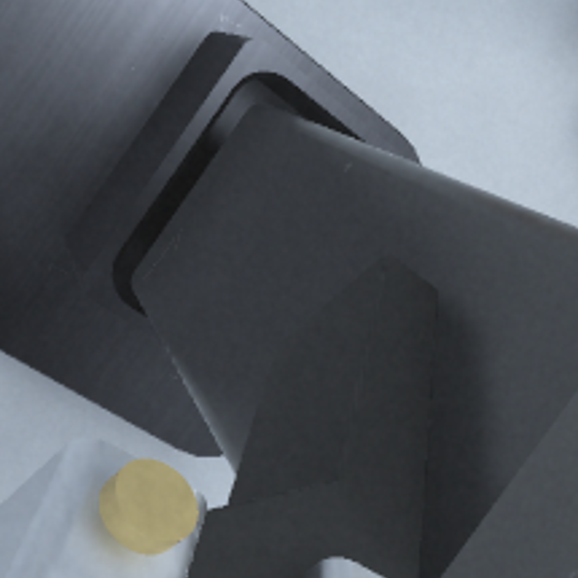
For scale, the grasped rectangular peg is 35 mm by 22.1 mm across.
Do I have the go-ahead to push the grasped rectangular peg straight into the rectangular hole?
Yes. It's lined up and straight, so push it straight in.
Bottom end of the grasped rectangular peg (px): (250,234)
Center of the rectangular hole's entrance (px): (255,227)
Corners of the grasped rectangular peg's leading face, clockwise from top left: (257,95), (370,184), (244,363), (123,287)
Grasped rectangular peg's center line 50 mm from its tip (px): (341,314)
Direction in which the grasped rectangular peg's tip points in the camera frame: [-0.41, -0.36, 0.84]
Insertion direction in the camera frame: [-0.41, -0.36, 0.84]
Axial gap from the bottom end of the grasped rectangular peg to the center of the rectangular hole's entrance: 0.2 mm
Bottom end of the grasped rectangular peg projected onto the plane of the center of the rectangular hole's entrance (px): (250,234)
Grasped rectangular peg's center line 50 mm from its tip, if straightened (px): (342,314)
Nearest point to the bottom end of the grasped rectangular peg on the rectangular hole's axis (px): (255,227)
